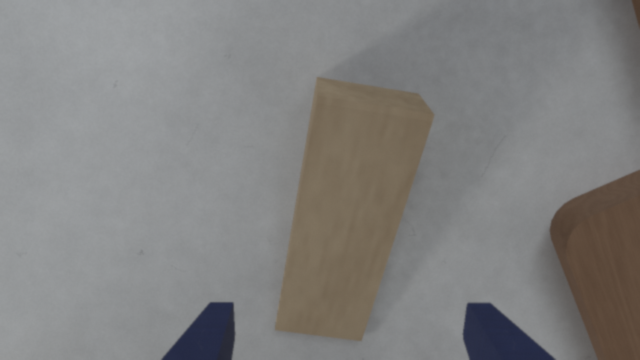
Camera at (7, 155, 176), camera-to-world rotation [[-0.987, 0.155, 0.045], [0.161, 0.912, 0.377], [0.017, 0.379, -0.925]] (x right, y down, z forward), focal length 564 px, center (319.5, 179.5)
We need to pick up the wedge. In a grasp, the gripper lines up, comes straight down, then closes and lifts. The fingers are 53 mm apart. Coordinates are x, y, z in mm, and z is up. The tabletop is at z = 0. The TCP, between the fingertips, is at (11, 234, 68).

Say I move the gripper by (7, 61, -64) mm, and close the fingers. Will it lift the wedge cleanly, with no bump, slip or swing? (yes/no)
no

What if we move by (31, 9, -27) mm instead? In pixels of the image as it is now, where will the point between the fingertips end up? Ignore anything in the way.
(237, 303)

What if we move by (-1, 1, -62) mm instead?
(340, 207)

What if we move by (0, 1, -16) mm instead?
(346, 284)
